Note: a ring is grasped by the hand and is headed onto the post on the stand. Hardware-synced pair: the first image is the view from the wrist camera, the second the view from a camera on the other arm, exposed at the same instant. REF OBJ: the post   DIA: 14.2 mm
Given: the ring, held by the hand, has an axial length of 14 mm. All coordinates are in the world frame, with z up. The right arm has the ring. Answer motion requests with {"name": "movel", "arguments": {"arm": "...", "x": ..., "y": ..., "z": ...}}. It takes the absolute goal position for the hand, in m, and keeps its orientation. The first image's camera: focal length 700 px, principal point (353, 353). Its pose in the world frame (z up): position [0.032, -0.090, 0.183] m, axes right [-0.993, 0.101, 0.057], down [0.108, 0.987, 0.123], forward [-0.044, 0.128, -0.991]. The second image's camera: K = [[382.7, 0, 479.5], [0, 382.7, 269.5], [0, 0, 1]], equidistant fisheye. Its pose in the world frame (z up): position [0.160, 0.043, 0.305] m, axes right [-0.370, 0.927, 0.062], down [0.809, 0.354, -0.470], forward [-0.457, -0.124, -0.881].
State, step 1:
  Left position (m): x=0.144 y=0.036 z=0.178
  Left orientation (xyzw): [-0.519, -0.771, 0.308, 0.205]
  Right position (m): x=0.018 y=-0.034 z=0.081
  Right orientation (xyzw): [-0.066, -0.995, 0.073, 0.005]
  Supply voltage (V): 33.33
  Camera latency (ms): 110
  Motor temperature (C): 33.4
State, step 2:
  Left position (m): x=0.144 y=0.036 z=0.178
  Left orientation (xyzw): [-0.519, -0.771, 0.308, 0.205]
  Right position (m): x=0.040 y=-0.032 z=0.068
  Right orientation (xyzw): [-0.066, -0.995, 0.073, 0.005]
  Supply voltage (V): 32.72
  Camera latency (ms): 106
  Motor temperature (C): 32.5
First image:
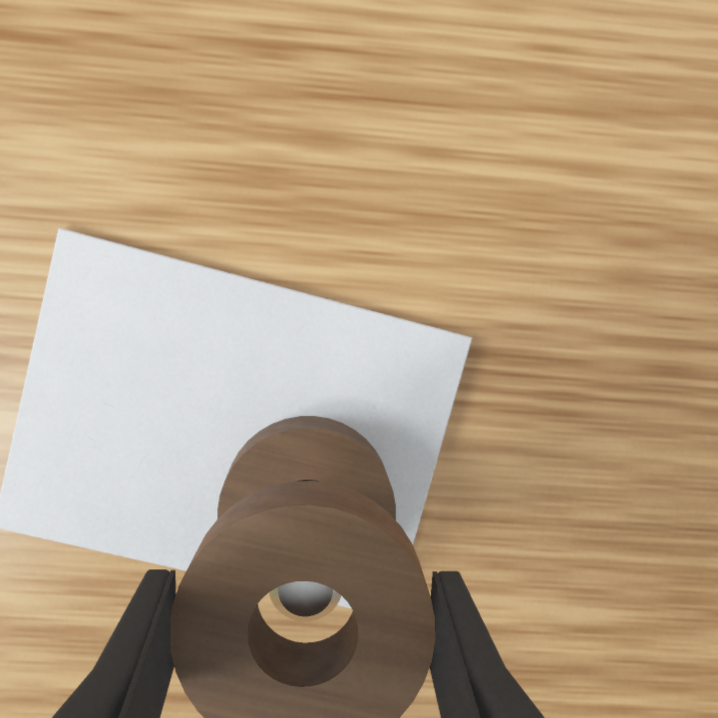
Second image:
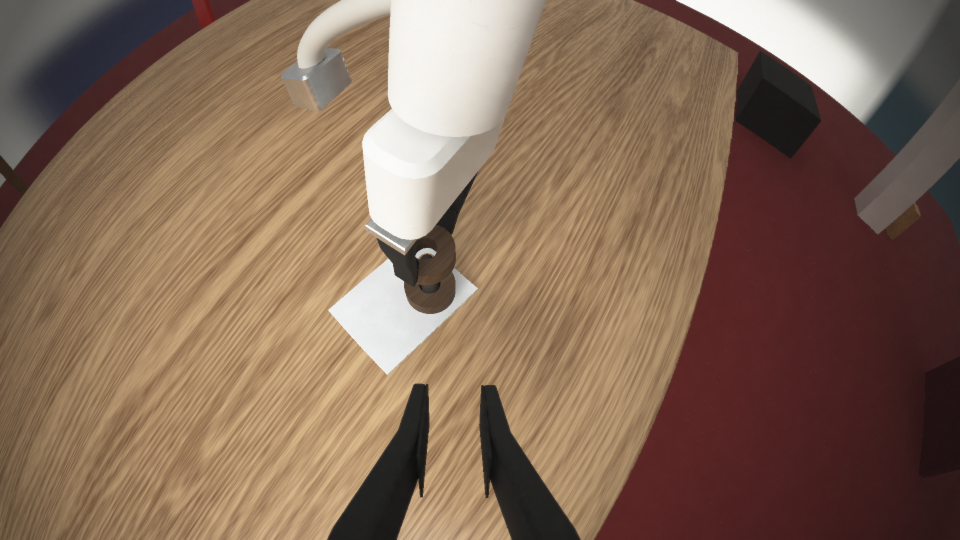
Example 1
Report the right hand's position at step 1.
x=0.018 y=-0.034 z=0.081
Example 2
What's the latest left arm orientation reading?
[-0.519, -0.771, 0.308, 0.205]
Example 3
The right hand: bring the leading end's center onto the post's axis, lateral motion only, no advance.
{"name": "movel", "arguments": {"arm": "right", "x": 0.040, "y": -0.032, "z": 0.068}}
